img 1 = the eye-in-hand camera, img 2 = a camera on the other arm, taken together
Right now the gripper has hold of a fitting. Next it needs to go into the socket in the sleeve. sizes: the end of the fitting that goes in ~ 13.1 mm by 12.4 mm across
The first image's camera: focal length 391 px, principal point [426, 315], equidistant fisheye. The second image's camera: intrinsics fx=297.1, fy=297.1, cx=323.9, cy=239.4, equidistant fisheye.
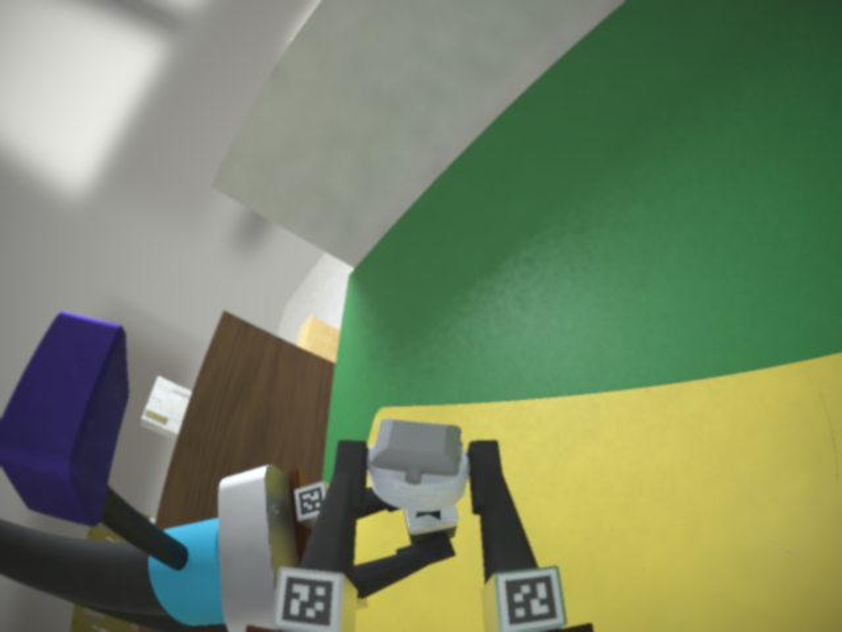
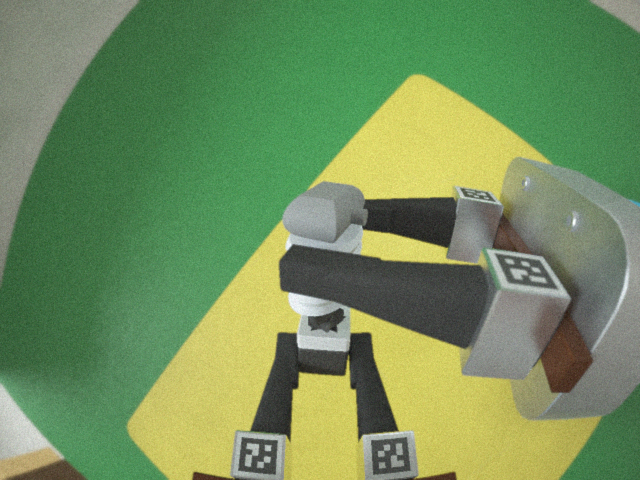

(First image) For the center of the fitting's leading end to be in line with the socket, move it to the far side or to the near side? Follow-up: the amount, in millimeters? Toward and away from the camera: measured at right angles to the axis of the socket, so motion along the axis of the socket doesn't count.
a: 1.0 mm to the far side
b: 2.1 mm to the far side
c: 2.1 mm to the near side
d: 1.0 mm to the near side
a
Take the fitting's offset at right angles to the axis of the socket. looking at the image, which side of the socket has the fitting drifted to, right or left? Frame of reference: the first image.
left
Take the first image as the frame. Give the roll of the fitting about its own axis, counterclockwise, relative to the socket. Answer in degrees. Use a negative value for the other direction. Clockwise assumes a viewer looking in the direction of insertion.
-18
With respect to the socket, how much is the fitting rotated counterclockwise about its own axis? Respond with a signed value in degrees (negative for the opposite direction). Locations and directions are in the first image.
-18
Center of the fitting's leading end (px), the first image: [418, 504]
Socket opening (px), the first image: [429, 504]
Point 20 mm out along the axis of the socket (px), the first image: [430, 482]
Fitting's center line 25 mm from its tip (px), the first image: [418, 477]
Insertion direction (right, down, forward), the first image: [-0.01, 0.77, 0.63]
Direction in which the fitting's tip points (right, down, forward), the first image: [-0.01, 0.77, 0.63]
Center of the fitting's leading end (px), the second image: [324, 325]
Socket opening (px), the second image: [325, 319]
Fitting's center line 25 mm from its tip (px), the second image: [325, 269]
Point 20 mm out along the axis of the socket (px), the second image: [326, 277]
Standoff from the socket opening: 1.2 mm
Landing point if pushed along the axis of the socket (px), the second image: [324, 327]
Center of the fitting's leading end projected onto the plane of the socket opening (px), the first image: [418, 505]
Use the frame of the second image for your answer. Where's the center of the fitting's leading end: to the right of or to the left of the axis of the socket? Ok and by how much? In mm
0.4 mm left
